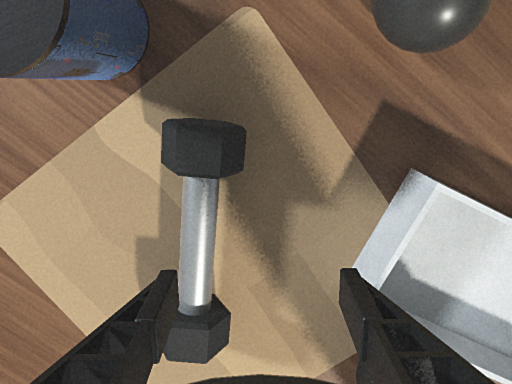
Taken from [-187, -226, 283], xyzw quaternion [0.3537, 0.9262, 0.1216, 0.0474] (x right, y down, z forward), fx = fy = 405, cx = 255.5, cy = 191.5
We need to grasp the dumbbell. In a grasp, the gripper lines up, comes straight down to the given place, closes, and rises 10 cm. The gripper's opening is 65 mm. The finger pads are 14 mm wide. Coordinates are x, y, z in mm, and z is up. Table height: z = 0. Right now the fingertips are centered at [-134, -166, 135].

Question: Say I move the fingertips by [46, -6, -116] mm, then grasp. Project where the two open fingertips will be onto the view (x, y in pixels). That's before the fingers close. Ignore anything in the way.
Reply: [156, 240] and [249, 239]

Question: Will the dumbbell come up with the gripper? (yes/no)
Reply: yes
